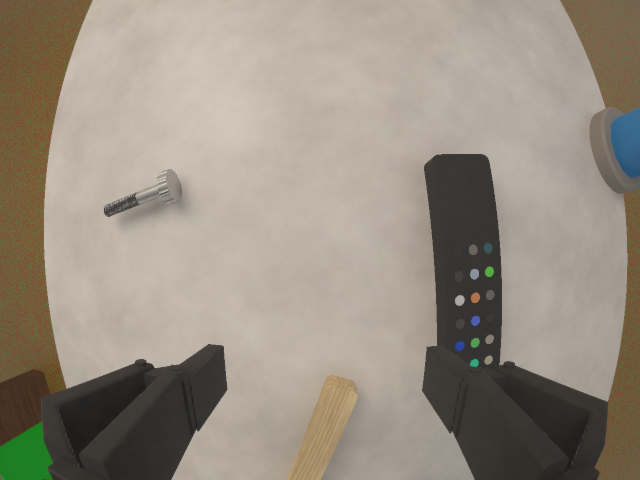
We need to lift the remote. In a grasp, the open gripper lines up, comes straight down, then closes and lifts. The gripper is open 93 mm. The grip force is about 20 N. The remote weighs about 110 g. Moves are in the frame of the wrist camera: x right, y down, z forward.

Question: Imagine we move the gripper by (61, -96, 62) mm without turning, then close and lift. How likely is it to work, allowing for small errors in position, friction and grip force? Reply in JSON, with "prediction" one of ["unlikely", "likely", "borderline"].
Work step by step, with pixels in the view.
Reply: Open fingertips: (345, 184) and (476, 189)
Their height above the table: 9 mm
Way in: a finger hits the remote at (483, 204).
Answer: {"prediction": "unlikely"}

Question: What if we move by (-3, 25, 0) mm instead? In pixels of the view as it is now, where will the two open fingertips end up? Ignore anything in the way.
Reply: (224, 411) and (412, 414)

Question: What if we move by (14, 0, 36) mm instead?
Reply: (267, 345) and (427, 343)

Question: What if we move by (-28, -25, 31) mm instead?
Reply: (193, 301) and (358, 305)

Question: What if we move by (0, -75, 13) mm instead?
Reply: (228, 209) and (421, 210)

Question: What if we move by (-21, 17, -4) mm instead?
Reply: (187, 397) and (380, 408)

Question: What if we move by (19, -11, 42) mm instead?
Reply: (276, 324) and (431, 322)

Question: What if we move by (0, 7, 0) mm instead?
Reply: (226, 382) and (422, 383)
